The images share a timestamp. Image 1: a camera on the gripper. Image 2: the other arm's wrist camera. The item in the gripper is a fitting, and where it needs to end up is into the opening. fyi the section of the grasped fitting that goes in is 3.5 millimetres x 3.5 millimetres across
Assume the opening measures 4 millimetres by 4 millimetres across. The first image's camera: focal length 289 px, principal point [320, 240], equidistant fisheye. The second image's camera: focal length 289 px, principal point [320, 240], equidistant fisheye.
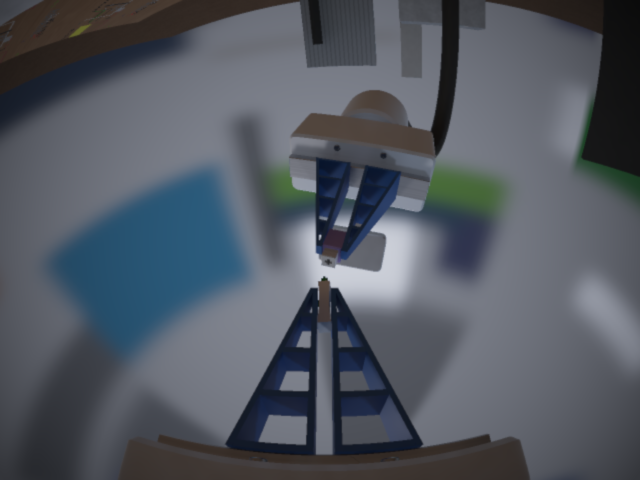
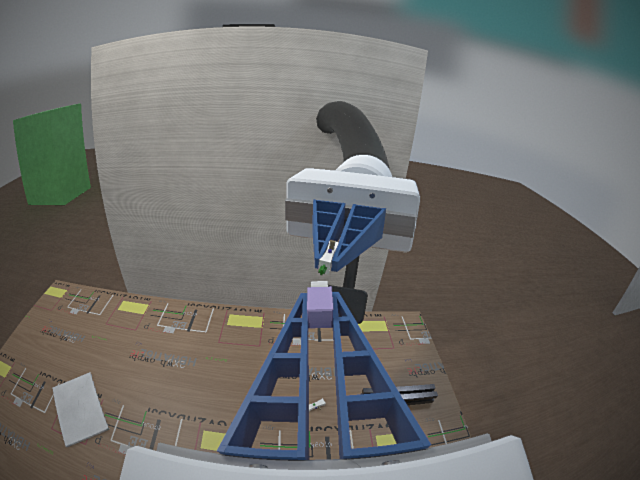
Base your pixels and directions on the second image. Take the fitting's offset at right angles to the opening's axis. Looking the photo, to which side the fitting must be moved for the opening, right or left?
Left
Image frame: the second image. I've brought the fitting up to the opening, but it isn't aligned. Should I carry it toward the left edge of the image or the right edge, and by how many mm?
The left edge, 1 mm
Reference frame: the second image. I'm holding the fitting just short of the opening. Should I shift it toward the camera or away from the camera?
I should shift it away from the camera.
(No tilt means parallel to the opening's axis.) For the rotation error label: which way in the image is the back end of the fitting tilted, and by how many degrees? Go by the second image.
Right, 15°
